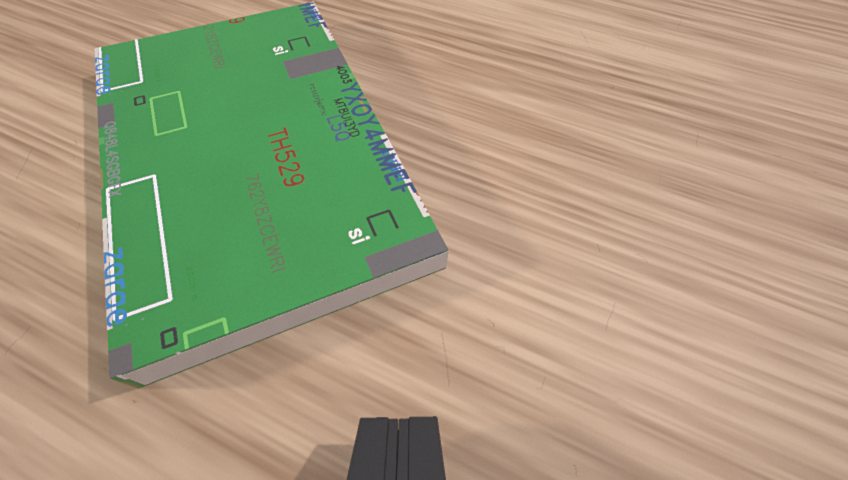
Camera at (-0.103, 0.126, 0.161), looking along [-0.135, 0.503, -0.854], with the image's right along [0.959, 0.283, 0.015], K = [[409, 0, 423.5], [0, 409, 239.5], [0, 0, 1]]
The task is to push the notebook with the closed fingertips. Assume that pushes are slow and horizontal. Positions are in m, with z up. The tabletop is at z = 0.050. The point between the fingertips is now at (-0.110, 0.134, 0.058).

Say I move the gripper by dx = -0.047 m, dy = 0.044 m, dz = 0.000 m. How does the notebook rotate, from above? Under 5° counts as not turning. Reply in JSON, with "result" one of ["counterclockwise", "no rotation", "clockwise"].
{"result": "no rotation"}
